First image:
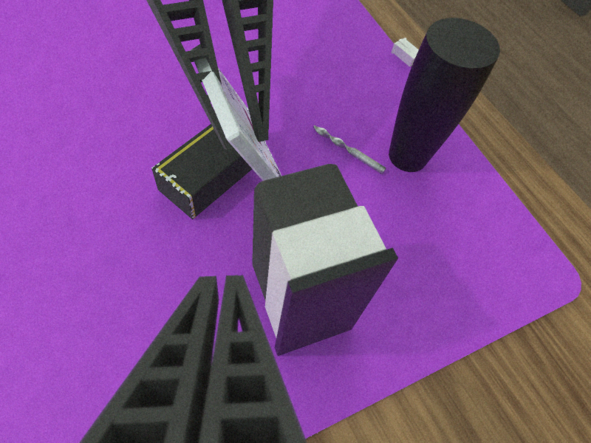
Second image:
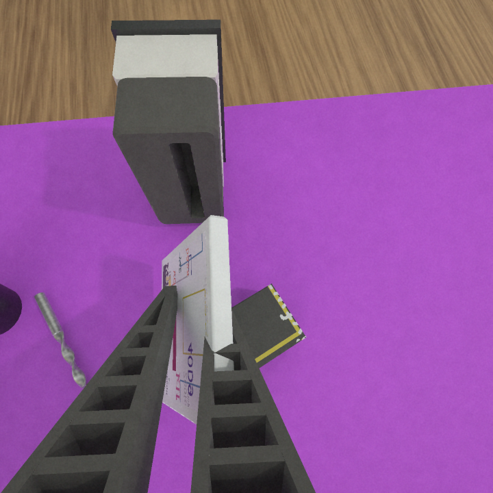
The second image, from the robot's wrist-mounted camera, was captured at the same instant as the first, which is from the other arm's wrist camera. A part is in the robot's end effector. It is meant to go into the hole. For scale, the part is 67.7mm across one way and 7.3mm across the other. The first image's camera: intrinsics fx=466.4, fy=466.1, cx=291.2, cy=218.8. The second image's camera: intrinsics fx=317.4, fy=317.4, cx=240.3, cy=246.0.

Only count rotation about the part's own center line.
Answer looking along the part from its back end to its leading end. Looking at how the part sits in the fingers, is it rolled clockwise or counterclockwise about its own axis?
Clockwise
